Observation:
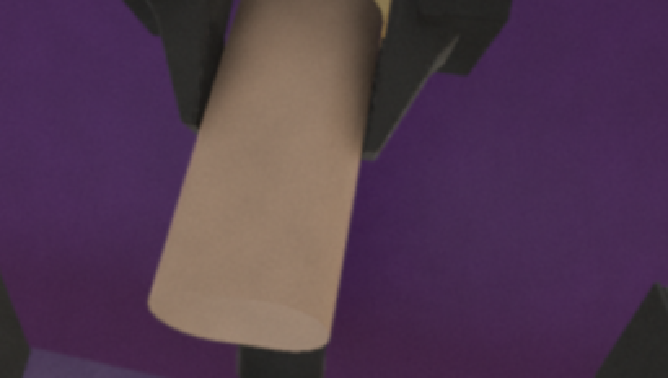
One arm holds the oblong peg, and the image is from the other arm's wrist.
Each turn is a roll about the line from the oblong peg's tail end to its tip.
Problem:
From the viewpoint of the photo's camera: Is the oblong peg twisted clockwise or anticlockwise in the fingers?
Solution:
Anticlockwise

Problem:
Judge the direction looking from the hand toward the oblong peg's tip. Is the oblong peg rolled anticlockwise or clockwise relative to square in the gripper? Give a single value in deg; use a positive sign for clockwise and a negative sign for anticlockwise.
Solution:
7

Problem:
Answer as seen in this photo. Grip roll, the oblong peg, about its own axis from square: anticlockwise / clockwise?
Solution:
Anticlockwise
